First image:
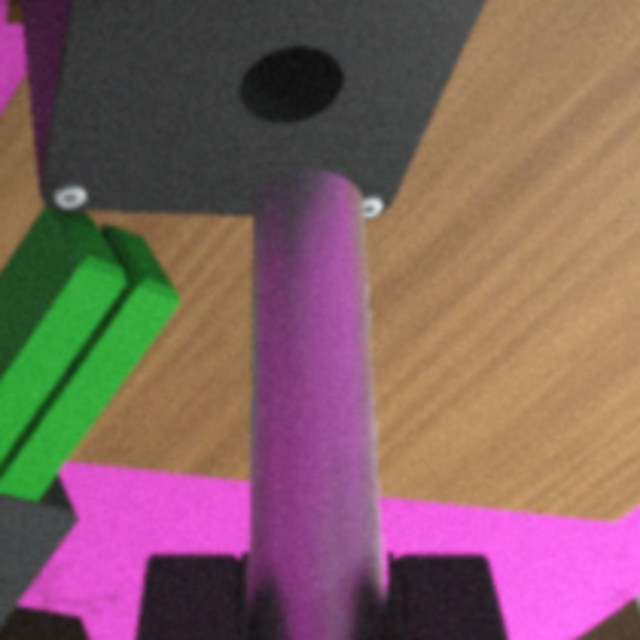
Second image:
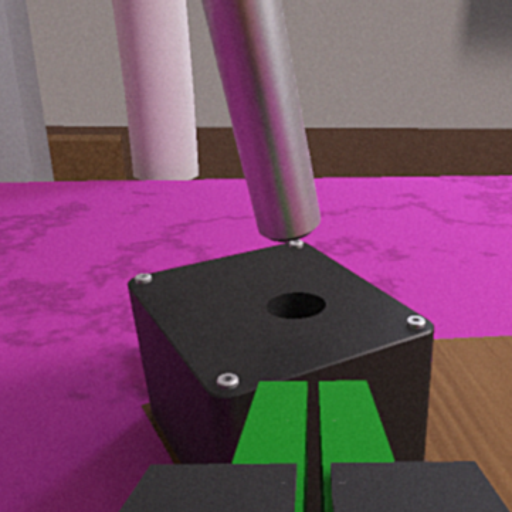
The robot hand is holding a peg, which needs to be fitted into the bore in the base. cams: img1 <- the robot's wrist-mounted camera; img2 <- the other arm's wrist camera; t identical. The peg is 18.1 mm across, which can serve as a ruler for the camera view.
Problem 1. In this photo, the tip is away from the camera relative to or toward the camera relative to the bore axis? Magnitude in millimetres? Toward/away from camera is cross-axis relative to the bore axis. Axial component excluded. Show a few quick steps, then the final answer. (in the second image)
The second image: tip at [290, 230], bore at [296, 305]
The first image: tip at [308, 198], bore at [291, 86]
Let g be the gap along the axis, d the offset away from the second image's camera, and s the offset to the right in the second image
s ≈ -0.5 mm
In the second image it looks 21.2 mm out along the axis: 0.89 g + 0.45 d = 21.2
In the first image it looks 18.3 mm out along the axis: 0.72 g - 0.43 d + 0.54 s = 18.3
Solving: g = 24.7 mm, d = -1.8 mm
Answer: Toward, 1.8 mm
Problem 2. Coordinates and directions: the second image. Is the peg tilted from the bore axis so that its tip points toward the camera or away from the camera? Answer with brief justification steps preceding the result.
If it were straight, the peg would be seen about 70° from end-on
It's seen about 65° from end-on
Its rear end leans 70 - 65 = 5° toward the camera, so its tip points away from the camera
Answer: Away
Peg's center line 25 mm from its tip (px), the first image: [310, 319]
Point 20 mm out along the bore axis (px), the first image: [313, 171]
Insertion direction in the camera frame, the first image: [-0.17, -0.80, 0.58]
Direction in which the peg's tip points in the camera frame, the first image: [0.00, -0.79, 0.61]
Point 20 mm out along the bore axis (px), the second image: [293, 243]
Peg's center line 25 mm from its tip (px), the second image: [272, 144]
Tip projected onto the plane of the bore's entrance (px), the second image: [294, 308]
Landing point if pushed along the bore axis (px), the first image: [281, 92]
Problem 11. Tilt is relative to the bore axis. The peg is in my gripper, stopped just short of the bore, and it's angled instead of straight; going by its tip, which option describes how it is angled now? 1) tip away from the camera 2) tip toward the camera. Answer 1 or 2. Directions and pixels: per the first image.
1
